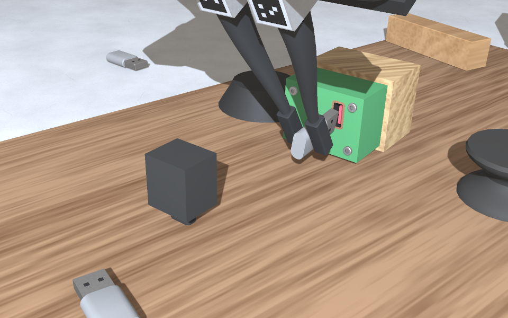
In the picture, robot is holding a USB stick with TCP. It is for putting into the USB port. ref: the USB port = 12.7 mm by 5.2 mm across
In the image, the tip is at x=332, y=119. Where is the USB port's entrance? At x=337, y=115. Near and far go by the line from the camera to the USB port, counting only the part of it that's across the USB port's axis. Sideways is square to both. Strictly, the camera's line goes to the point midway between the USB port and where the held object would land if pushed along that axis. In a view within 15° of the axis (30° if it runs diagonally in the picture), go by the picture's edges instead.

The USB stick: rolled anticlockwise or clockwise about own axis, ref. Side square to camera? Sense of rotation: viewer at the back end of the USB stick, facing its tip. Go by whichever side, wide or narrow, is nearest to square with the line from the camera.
anticlockwise
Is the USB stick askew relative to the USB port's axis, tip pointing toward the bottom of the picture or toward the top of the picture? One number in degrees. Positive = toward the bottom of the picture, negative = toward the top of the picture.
-4
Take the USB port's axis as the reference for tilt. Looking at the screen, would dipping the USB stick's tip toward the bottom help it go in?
Yes
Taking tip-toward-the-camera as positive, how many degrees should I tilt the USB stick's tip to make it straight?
-4 degrees
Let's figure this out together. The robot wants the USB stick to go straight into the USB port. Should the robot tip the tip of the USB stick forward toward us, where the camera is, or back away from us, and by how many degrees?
Back away from us, 4 degrees.
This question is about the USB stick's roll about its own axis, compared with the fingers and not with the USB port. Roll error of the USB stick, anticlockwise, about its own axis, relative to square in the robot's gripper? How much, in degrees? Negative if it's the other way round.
-11
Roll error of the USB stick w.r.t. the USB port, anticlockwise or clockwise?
clockwise
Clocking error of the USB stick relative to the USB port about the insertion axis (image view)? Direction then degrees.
CW 11 deg
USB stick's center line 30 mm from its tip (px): x=300, y=144
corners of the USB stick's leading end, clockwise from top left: x=331, y=107, x=339, y=111, x=334, y=130, x=326, y=126
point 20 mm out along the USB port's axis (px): x=316, y=127
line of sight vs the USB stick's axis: 41 degrees
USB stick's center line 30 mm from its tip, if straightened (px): x=300, y=139
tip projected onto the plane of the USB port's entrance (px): x=336, y=117
